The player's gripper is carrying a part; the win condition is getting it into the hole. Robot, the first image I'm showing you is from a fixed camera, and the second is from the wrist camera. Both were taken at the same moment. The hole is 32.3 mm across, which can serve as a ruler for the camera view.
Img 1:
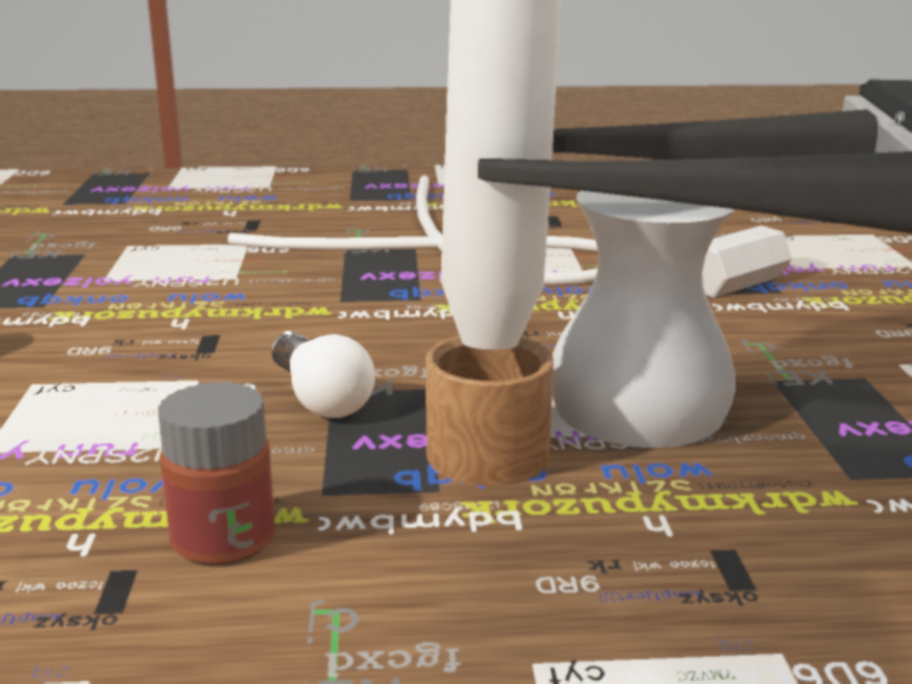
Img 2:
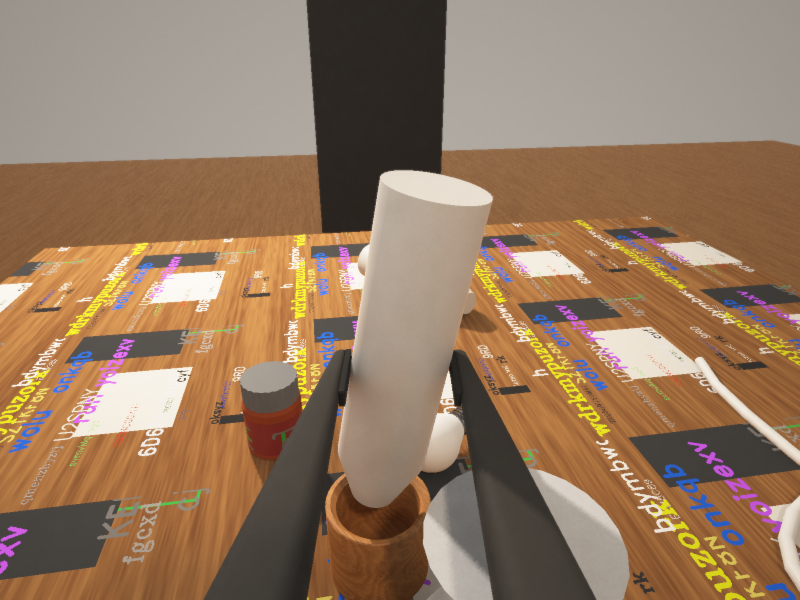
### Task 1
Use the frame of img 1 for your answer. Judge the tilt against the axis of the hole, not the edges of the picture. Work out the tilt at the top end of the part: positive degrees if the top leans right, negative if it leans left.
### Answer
+2°

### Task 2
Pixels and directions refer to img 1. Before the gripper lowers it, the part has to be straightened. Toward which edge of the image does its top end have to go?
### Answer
Left

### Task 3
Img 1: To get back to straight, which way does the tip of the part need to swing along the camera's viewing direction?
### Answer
Away from the camera

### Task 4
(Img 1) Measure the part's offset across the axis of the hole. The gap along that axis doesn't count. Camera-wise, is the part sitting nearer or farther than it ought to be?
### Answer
nearer

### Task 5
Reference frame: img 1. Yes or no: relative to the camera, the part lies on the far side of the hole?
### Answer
No
